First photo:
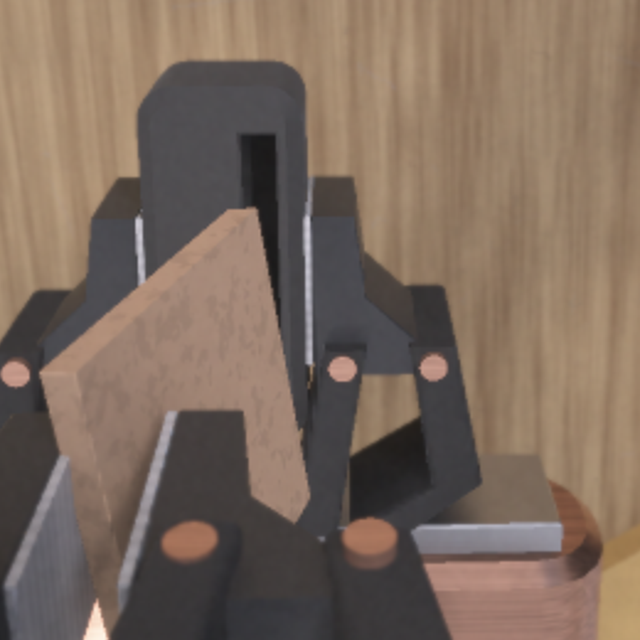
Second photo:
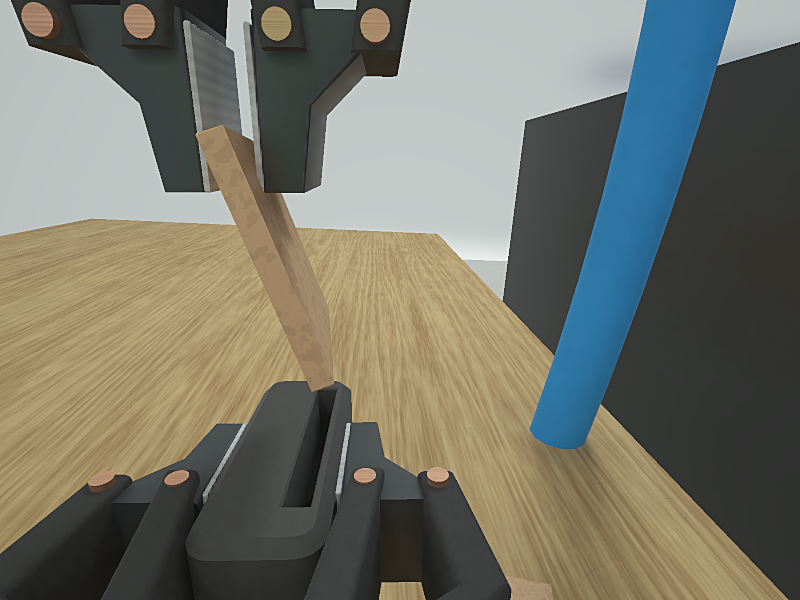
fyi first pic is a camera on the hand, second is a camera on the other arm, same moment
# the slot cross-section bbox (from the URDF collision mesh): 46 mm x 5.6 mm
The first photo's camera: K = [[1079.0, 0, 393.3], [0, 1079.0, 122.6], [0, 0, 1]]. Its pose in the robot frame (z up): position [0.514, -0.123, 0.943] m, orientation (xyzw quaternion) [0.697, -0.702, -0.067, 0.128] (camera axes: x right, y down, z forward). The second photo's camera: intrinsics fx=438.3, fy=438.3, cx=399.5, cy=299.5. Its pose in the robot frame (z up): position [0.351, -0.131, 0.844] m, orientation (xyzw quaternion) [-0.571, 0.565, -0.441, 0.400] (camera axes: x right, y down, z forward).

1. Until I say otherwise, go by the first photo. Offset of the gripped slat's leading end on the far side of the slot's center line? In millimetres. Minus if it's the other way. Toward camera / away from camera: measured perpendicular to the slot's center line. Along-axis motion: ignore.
+1
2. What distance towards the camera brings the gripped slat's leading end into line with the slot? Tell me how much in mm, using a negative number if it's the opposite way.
+1
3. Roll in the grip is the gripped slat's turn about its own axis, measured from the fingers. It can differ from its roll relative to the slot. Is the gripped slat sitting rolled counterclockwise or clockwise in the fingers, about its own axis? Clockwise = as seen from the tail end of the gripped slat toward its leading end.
counterclockwise
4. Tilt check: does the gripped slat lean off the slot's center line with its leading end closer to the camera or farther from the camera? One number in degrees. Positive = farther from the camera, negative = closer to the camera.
-5
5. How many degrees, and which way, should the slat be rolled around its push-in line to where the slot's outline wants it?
9° clockwise.
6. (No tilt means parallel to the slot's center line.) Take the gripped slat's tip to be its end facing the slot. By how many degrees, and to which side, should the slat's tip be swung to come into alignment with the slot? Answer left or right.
18 degrees, left
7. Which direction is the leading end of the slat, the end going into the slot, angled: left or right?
right
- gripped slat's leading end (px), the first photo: [271, 357]
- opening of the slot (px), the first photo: [261, 271]
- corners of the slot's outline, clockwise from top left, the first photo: [239, 134], [275, 134], [282, 398], [248, 398]
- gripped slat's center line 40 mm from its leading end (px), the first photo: [125, 542]
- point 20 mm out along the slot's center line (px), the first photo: [251, 328]
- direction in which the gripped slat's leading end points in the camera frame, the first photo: [0.28, -0.29, 0.92]
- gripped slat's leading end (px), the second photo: [322, 342]
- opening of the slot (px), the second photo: [315, 434]
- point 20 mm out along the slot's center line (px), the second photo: [310, 359]
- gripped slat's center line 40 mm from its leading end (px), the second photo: [246, 162]
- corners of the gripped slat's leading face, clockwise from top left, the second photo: [314, 314], [329, 309], [334, 384], [312, 393]
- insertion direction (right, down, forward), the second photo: [-0.01, 0.96, 0.30]
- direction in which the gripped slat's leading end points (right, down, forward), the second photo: [0.31, 0.90, 0.32]
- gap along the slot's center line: 25 mm
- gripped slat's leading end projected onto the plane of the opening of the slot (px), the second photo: [327, 439]
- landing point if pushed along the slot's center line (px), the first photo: [281, 282]
